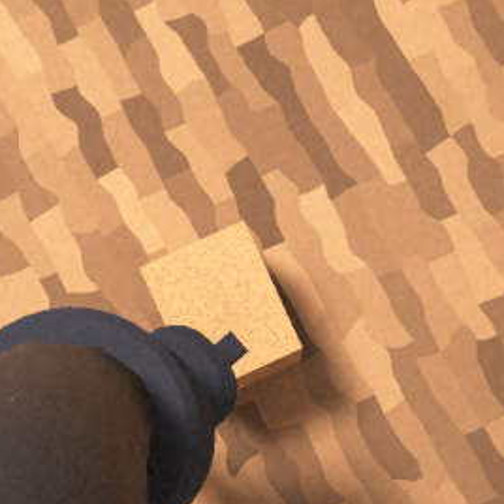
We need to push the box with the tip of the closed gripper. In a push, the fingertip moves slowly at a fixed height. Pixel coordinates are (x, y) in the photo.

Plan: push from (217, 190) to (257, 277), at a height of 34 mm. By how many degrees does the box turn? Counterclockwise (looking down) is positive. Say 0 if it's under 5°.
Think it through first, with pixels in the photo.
In the photo, it goes mostly down.
The center of mass is at (225, 317).
The push's line passes right of the center of mass.
Pushing down, right of the center of mass, turns it clockwise.
Answer: -29
